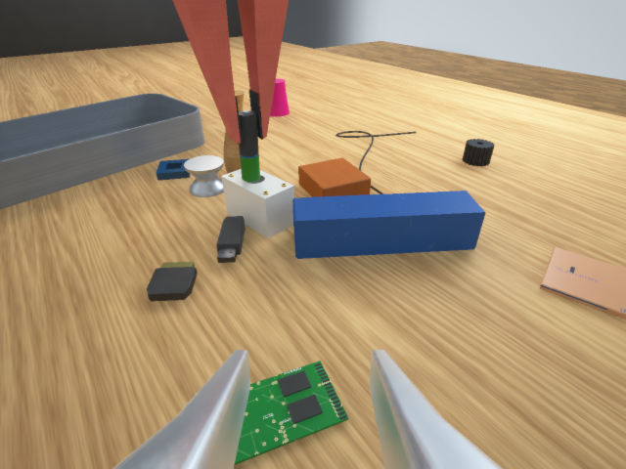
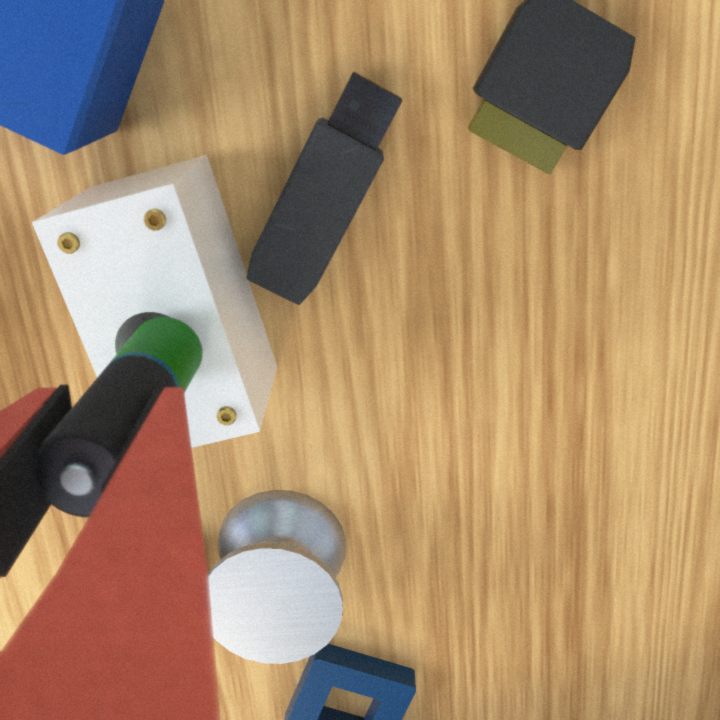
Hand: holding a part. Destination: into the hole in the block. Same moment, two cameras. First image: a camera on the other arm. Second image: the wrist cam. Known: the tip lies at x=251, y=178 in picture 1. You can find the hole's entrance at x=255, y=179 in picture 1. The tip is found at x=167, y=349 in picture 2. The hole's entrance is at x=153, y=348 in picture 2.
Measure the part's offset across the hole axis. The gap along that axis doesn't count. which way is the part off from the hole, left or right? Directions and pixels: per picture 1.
left
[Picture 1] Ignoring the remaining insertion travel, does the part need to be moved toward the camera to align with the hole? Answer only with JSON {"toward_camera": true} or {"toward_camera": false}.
{"toward_camera": false}
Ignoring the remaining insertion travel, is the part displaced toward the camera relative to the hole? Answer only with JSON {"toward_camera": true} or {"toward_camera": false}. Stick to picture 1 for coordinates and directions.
{"toward_camera": true}
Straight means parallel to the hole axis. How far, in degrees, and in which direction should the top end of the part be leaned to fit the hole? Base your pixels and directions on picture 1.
1.6° to the left
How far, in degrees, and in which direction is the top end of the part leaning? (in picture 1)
1.6° to the right
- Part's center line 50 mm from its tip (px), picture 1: x=246, y=113
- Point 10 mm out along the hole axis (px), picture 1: x=253, y=167
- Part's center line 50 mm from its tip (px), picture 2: x=79, y=477
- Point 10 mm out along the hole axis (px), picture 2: x=141, y=367
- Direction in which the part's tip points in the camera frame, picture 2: [0.04, -0.38, 0.92]
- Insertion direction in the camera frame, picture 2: [0.01, -0.38, 0.92]
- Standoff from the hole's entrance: 2 mm
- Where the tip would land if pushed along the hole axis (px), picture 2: x=169, y=346
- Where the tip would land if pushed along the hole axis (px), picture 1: x=251, y=180
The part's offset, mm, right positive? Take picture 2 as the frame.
3 mm
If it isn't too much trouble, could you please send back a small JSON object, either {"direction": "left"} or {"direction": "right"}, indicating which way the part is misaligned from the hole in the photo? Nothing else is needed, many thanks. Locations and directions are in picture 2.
{"direction": "right"}
